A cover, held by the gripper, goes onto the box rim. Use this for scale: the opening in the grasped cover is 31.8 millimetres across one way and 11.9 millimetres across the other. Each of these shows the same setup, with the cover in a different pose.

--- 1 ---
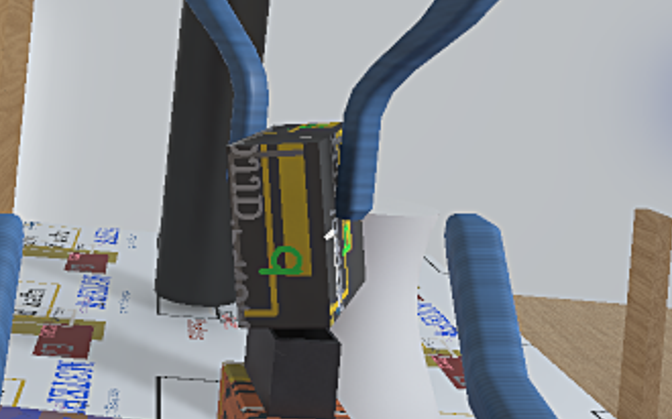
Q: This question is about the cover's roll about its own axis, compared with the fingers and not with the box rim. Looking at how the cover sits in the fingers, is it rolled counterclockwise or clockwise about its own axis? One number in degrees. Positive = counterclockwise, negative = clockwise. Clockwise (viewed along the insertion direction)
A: 32

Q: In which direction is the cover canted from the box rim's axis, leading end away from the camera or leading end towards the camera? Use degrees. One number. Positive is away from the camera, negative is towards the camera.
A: 1

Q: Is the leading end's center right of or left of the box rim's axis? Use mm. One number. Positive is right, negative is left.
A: 2.1
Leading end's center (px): (306, 303)
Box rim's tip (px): (293, 319)
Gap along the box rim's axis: 3.1 mm

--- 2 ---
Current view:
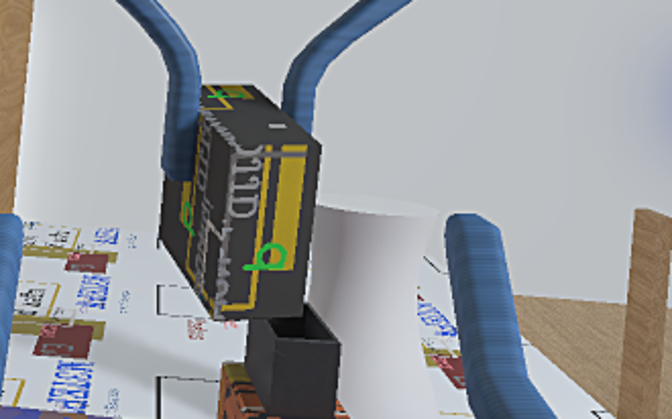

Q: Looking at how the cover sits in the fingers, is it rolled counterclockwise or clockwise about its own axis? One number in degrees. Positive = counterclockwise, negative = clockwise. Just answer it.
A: 0

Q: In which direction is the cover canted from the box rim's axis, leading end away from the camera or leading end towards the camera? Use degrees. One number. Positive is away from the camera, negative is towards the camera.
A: 12

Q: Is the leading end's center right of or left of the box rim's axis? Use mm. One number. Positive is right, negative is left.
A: -12.7
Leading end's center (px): (225, 275)
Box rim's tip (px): (293, 319)
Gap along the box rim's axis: 6.6 mm

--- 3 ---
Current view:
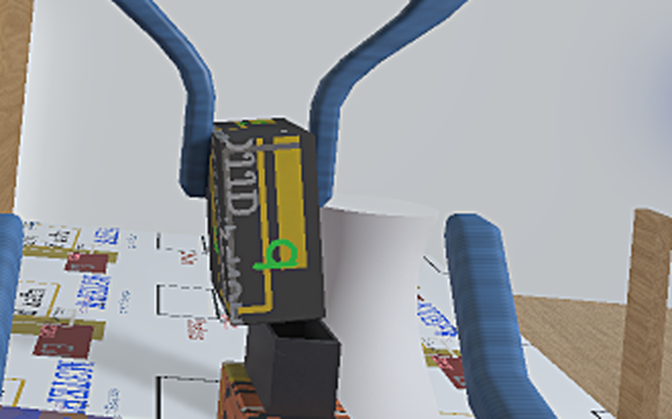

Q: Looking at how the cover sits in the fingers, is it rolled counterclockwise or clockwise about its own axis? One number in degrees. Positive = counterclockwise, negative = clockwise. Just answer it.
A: 0

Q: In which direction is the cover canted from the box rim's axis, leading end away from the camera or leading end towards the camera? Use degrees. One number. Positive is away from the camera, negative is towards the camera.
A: 1

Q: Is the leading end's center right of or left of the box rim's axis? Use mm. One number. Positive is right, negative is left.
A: -5.5
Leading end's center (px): (264, 299)
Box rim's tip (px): (293, 319)
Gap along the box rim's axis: 3.2 mm

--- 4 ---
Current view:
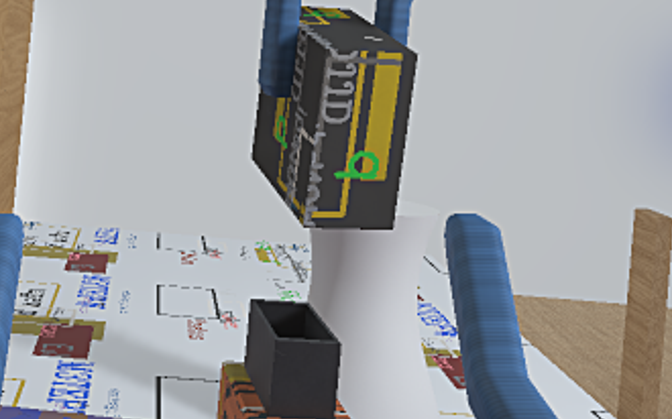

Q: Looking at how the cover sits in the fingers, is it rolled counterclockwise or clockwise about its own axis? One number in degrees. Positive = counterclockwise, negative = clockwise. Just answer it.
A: -9

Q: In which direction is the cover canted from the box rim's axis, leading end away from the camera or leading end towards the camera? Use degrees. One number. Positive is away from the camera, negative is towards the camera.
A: 11

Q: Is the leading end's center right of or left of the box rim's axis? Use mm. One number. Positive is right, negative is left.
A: 2.3
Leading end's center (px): (317, 193)
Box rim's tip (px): (293, 319)
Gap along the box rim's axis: 22.9 mm

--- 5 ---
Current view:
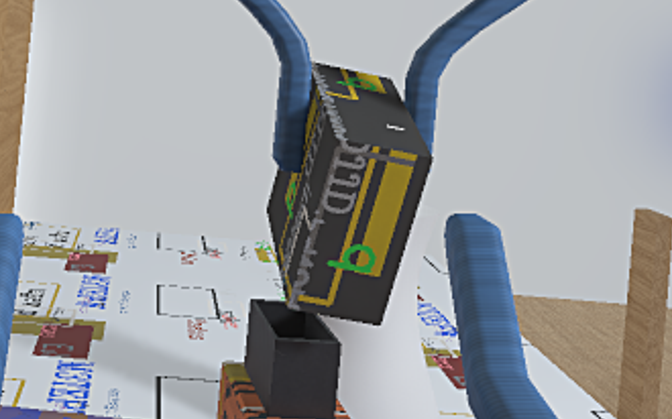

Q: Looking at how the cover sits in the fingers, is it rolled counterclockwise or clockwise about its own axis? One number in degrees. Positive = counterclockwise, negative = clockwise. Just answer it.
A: -1

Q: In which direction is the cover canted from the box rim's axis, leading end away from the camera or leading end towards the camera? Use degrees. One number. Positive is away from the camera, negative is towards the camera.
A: 16

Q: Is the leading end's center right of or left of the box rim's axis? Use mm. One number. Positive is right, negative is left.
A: 3.7
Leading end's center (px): (319, 264)
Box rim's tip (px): (293, 319)
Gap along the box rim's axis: 11.1 mm

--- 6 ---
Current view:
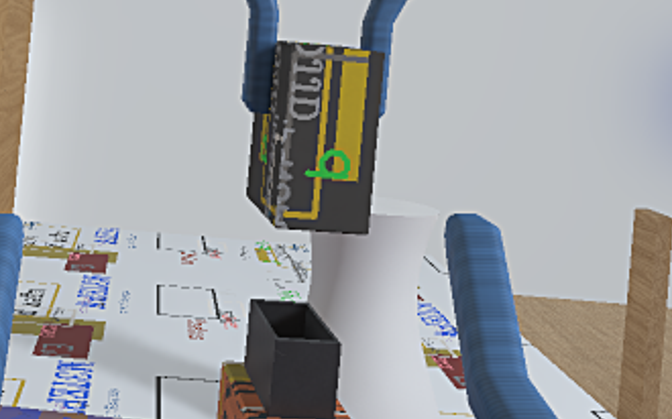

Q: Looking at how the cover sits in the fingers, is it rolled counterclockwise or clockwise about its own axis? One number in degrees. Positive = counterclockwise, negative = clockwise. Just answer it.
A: 0

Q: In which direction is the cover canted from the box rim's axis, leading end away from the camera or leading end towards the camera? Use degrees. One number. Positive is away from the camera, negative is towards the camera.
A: 0

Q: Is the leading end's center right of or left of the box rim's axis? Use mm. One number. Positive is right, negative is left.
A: 0.0
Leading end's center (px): (302, 215)
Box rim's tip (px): (293, 319)
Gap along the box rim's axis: 18.8 mm

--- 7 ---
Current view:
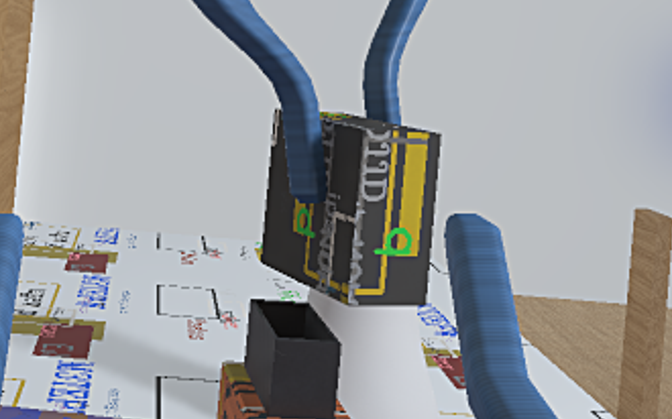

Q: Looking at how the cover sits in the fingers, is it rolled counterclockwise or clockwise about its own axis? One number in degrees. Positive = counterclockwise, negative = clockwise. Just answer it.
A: -27

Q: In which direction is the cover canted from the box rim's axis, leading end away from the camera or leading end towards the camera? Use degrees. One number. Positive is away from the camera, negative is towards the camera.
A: 0

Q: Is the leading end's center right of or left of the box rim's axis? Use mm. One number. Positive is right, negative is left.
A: 7.7
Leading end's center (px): (338, 283)
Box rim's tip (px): (293, 319)
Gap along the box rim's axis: 5.2 mm

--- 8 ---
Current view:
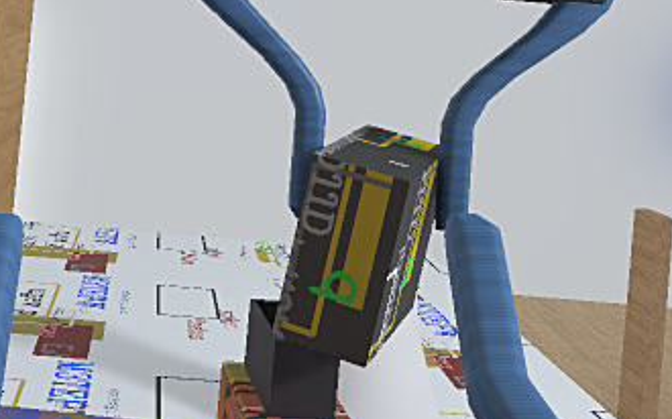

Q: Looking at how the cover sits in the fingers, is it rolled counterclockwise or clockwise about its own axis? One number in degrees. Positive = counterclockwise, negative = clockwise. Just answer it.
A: -23

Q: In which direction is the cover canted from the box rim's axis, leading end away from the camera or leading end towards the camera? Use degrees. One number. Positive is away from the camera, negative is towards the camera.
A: 7

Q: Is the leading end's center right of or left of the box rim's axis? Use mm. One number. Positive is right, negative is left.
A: 9.3
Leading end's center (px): (346, 321)
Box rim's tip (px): (293, 319)
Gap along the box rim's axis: 2.9 mm
